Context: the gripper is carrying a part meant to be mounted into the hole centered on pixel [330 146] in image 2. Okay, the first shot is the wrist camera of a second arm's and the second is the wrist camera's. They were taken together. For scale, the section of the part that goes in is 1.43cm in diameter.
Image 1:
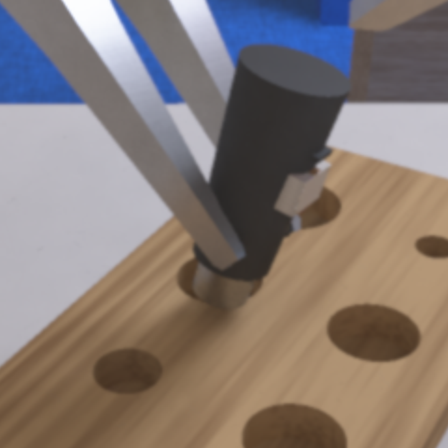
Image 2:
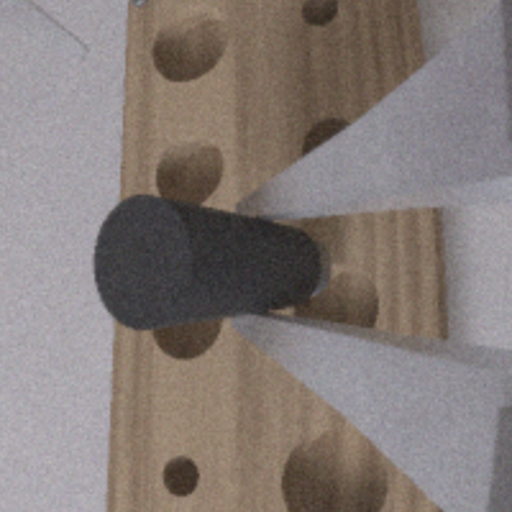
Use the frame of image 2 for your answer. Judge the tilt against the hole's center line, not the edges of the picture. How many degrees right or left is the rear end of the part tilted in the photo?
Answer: 12° left.

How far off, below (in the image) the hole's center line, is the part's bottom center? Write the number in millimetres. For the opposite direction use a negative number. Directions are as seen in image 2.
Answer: 32

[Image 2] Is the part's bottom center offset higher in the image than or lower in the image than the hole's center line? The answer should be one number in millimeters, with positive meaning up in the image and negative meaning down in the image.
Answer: -32

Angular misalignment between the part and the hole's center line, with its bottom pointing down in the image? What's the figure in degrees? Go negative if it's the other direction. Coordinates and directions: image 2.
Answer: -9

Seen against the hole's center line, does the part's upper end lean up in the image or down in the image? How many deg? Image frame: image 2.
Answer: down, 9°
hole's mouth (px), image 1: (127, 370)
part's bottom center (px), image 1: (219, 292)
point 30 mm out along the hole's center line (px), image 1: (122, 264)
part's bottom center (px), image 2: (308, 267)
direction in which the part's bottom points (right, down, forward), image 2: [0.72, 0.00, 0.70]
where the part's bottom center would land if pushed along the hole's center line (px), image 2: (313, 270)
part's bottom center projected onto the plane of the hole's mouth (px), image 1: (219, 304)

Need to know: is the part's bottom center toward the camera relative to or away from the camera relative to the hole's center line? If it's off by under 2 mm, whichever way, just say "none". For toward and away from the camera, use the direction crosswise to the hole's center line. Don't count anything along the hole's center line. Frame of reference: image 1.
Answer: away

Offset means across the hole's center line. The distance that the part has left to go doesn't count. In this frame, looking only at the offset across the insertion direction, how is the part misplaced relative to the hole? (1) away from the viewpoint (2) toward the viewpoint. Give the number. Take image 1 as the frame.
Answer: 1

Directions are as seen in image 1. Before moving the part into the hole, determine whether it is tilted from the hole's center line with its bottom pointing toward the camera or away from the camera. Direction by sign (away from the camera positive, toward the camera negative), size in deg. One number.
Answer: -2
